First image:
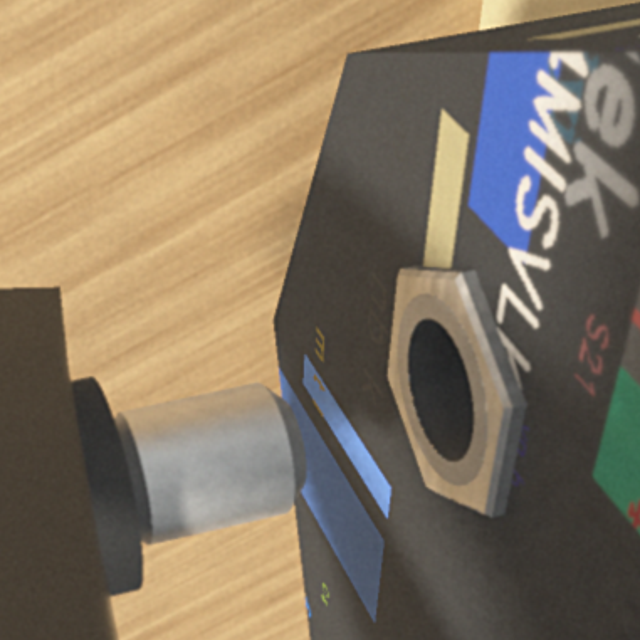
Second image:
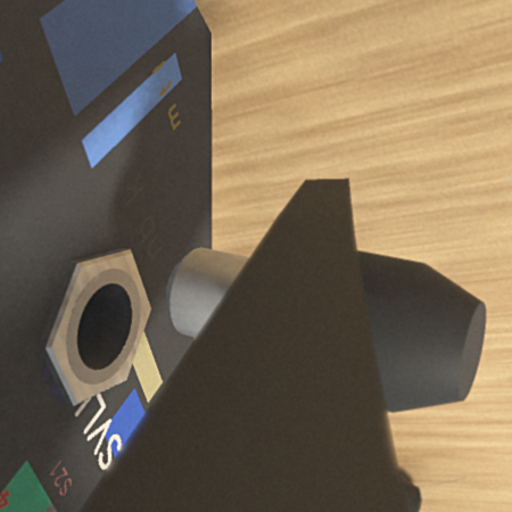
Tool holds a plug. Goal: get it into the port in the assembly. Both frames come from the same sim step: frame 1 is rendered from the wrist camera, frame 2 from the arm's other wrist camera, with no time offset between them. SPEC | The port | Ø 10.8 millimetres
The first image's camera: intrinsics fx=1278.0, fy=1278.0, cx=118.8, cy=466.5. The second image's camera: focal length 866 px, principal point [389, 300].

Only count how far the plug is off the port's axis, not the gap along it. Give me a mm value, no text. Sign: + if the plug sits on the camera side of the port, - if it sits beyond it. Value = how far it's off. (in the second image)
2

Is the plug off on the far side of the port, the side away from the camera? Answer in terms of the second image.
No

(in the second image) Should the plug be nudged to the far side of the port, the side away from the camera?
Yes

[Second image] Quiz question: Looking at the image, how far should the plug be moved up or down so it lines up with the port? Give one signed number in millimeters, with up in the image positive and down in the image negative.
-6 mm

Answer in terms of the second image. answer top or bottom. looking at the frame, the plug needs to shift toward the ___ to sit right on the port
bottom
